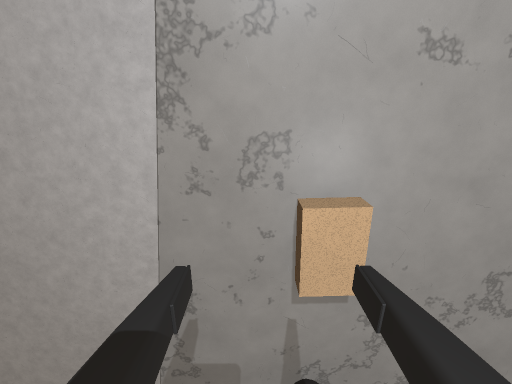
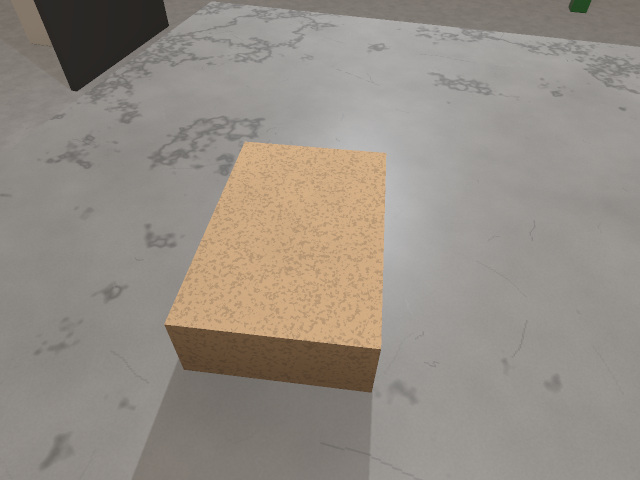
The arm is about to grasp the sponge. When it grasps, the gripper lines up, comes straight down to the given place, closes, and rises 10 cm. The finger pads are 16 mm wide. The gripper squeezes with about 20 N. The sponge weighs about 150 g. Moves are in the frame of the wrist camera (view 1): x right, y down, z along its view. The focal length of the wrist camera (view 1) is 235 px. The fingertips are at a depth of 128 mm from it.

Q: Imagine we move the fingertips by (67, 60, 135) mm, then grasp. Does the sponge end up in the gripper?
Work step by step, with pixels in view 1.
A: Open fingertips: (284, 287) and (362, 287)
Their height above the table: 16 mm
Way in: clear.
The fingers overlap it by 12 mm from their tips.
Width at the pads: 65 mm
Once gripped, the pads press on it head-on.
Weight: about 150 g
Center of mass: (329, 247), 48 mm horizontally from the middle of where it's gripped
The pads can hold that.
Answer: Yes.

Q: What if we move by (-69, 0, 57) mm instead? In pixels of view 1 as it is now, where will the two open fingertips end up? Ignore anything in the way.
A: (124, 251) and (235, 250)

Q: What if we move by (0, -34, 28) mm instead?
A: (203, 211) and (335, 210)

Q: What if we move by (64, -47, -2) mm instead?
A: (311, 190) and (475, 190)

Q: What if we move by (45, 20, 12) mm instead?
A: (272, 303) and (419, 302)
